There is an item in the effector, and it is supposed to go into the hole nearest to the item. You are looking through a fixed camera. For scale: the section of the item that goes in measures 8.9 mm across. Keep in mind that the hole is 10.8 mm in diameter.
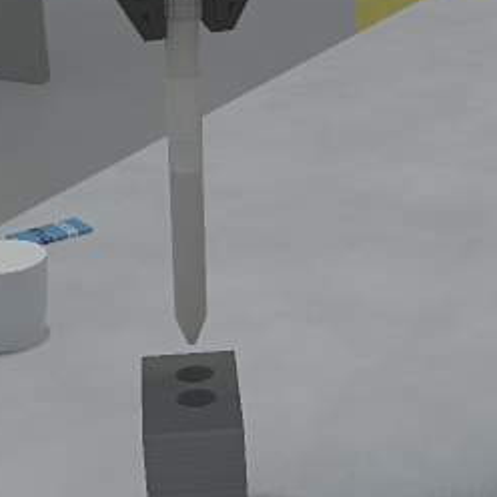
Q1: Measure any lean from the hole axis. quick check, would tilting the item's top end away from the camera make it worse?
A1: yes
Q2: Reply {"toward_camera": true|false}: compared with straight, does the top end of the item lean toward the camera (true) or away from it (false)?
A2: {"toward_camera": false}
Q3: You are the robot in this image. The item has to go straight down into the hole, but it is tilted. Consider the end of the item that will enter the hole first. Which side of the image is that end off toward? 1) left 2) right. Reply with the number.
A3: 1
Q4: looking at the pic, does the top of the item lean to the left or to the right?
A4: right
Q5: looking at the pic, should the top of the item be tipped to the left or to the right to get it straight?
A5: left
